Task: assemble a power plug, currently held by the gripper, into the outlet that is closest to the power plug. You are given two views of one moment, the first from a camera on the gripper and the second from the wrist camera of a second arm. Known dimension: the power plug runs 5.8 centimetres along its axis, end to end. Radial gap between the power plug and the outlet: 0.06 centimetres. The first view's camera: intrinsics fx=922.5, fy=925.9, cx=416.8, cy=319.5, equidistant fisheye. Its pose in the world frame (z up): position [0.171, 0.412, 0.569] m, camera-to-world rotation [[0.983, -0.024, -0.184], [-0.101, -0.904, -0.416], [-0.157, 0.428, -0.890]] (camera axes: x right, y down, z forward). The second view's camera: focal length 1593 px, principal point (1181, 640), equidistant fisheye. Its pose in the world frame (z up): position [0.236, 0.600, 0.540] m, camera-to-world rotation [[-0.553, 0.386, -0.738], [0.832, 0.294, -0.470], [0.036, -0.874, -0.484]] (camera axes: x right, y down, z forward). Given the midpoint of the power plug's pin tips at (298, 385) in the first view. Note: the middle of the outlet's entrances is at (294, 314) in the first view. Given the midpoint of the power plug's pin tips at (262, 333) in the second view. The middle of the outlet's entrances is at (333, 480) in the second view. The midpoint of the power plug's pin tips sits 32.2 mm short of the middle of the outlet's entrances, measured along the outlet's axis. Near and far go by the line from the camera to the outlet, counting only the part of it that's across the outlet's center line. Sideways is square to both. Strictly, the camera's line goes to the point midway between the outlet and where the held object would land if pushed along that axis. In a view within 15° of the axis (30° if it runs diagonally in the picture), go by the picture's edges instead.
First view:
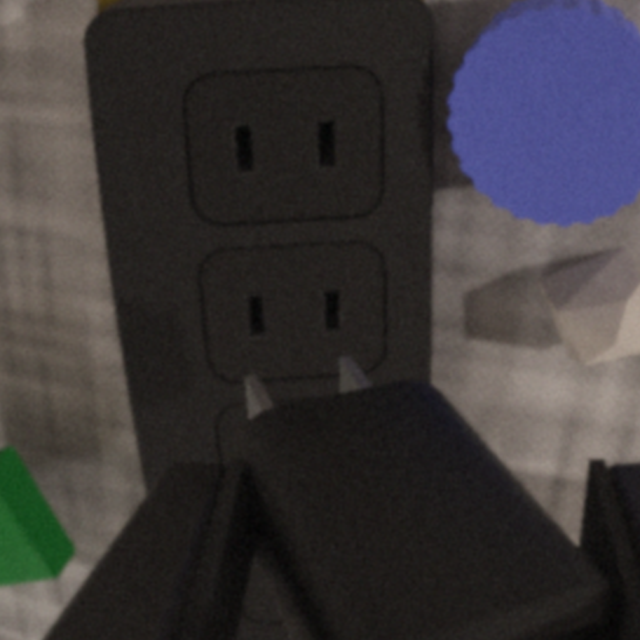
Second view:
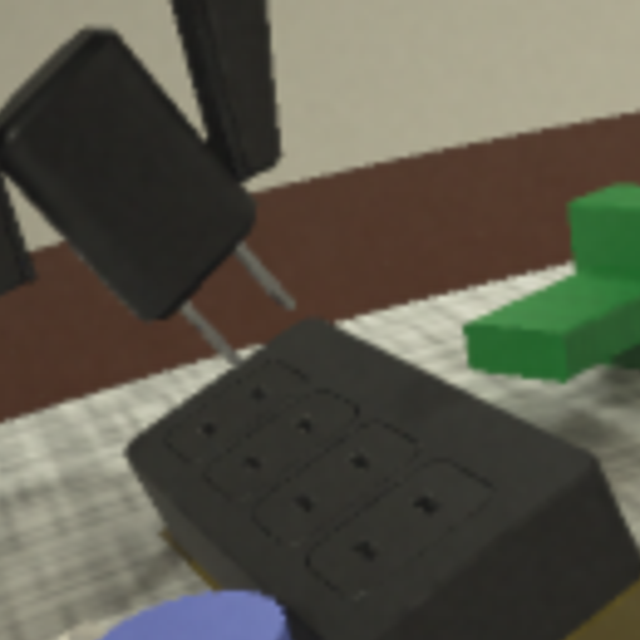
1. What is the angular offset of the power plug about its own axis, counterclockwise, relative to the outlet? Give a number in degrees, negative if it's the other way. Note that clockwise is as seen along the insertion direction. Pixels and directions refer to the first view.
0

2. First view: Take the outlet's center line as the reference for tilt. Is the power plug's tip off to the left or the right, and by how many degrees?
The left, 14°

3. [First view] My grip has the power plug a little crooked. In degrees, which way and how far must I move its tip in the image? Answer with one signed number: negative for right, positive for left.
-14°

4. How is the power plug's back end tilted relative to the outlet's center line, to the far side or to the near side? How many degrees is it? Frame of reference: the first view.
0°

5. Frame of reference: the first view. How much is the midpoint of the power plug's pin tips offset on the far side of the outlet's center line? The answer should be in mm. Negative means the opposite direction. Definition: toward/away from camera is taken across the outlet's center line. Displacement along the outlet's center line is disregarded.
-4.8
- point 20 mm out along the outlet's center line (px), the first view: (298, 372)
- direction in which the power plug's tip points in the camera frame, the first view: [-0.39, -0.41, 0.83]
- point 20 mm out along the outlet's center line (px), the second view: (283, 388)
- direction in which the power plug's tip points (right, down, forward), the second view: [0.31, 0.56, 0.77]
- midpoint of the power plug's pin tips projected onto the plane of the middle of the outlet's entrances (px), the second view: (343, 487)
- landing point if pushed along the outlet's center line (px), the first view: (292, 287)
